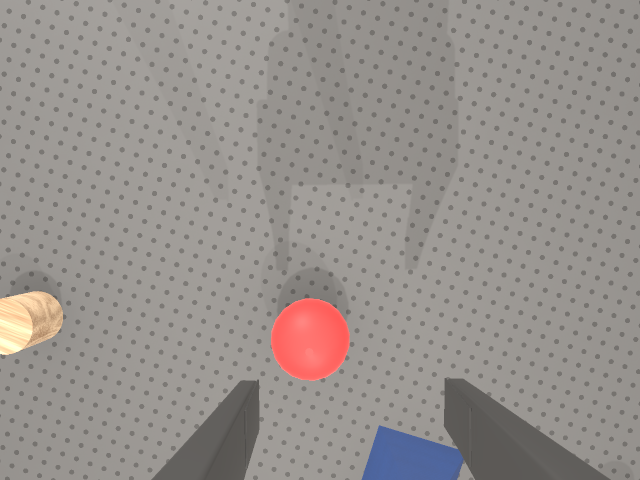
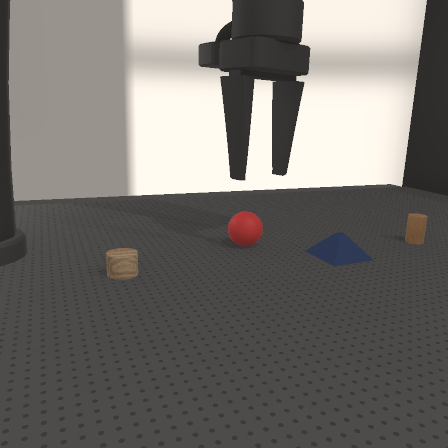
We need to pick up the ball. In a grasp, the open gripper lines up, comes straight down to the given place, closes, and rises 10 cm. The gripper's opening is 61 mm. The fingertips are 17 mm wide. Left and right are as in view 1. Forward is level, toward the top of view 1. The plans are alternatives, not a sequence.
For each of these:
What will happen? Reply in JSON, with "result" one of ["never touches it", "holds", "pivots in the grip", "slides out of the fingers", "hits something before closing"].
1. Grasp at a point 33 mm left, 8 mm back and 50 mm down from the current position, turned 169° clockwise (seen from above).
{"result": "hits something before closing"}
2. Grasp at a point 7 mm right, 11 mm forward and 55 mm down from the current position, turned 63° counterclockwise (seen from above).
{"result": "hits something before closing"}
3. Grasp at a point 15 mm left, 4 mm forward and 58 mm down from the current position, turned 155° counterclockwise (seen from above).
{"result": "holds"}
